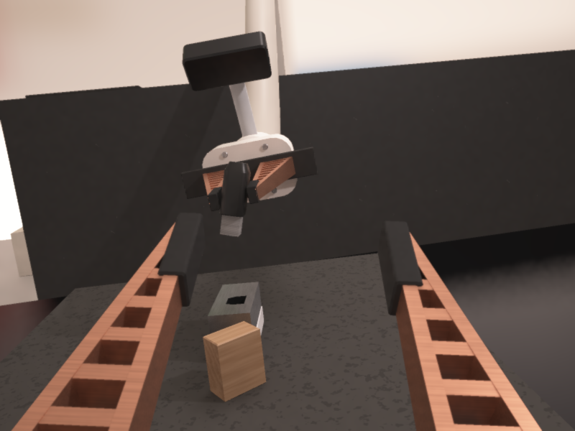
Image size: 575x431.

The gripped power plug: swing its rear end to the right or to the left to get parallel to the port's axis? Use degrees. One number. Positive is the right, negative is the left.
-13
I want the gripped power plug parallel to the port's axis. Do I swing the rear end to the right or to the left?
Left
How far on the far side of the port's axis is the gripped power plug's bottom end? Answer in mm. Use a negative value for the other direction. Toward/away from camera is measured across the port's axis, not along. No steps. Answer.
+1.5
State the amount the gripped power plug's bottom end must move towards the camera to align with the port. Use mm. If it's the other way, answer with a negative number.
+1.5
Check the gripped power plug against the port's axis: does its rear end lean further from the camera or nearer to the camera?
Further
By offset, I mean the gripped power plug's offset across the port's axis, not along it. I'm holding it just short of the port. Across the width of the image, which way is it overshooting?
To the right.
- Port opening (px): x=236, y=300
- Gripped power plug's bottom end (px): x=230, y=234
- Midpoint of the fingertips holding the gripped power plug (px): x=233, y=198
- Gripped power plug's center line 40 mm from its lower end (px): x=237, y=173
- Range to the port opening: 34.3 cm
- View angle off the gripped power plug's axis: 81 degrees
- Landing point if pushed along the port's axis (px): x=238, y=299
